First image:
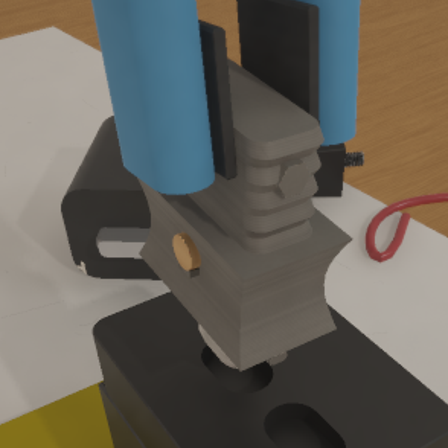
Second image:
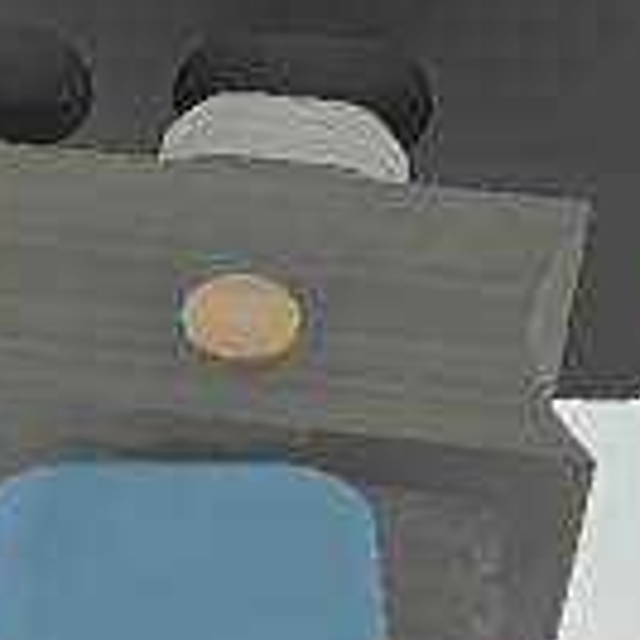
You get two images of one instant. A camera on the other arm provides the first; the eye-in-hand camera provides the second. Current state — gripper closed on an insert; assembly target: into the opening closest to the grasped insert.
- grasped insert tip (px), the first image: [231, 344]
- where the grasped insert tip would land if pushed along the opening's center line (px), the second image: [291, 85]
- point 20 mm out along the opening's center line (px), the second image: [293, 248]
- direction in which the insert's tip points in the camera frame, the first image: [-0.05, 0.68, 0.73]
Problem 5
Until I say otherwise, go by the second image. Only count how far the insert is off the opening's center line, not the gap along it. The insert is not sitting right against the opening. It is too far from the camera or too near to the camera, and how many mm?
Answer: Too near to the camera, by 2 mm.
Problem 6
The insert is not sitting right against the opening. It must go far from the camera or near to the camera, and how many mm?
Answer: Far from the camera, by 2 mm.
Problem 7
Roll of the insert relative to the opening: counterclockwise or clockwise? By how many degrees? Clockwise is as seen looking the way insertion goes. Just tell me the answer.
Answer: 0 deg
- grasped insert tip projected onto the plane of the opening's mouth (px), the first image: [232, 368]
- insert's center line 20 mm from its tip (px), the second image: [260, 307]
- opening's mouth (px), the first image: [236, 364]
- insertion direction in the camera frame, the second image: [0.09, -0.63, 0.77]
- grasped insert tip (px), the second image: [287, 145]
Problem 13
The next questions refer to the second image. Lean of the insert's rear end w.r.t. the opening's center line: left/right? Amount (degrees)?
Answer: 4 deg left
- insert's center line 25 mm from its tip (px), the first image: [233, 267]
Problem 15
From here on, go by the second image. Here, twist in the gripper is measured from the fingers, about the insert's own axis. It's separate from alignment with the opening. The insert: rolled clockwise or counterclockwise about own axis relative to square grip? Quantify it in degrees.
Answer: 0 deg
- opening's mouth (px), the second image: [301, 102]
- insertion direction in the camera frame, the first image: [0.01, 0.71, 0.70]
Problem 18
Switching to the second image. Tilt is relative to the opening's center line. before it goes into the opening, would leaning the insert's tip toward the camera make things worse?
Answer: yes
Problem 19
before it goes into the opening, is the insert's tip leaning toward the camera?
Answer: yes
